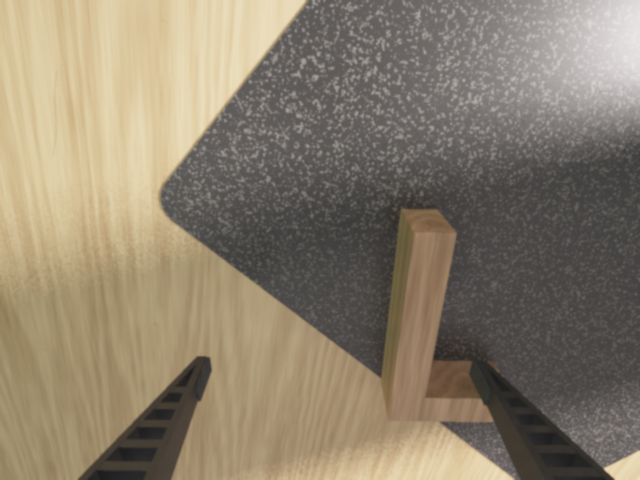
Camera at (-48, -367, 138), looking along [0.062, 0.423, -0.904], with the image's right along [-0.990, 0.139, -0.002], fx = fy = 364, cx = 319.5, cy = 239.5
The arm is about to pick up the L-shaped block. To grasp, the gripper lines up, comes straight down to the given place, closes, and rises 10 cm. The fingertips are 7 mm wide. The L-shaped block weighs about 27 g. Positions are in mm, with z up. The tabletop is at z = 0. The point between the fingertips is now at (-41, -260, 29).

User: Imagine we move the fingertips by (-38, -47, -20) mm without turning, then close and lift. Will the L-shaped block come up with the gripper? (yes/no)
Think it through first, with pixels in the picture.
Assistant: Open fingertips: (289, 223) and (555, 228)
Their height above the table: 9 mm
Way in: clear.
The fingers overlap it by 14 mm from their tips.
Width at the pads: 14 mm
Once gripped, the pads press on it head-on.
Weight: about 27 g
Center of mass: (426, 343), 57 mm horizontally from the middle of where it's gripped
The pads can hold that.
Answer: yes
